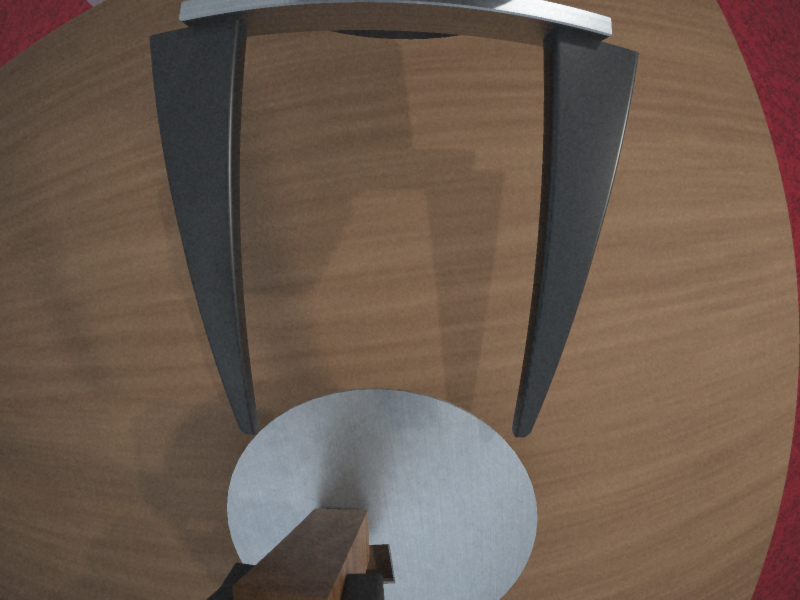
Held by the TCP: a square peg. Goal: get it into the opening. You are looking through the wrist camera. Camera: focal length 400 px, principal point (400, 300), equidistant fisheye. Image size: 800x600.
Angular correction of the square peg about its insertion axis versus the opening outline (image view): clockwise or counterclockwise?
counterclockwise
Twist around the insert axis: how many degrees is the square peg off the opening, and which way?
5°, clockwise
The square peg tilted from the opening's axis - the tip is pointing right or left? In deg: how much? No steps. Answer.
4° right
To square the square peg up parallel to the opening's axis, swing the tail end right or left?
Right
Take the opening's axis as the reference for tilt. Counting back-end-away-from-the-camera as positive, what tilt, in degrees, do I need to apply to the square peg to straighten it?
16 degrees
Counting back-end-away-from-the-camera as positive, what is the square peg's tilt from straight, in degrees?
-16 degrees
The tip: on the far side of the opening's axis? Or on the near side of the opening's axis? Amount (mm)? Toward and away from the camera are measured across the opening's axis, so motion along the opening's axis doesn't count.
17 mm to the near side
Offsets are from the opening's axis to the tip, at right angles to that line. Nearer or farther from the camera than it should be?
nearer
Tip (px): (342, 533)
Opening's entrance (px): (365, 565)
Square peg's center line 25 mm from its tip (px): (329, 556)
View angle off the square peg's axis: 20°
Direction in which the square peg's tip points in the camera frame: [0.03, 0.27, 0.96]
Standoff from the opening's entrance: 4 mm
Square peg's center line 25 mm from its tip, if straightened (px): (331, 574)
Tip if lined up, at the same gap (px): (364, 572)
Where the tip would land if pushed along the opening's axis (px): (343, 527)
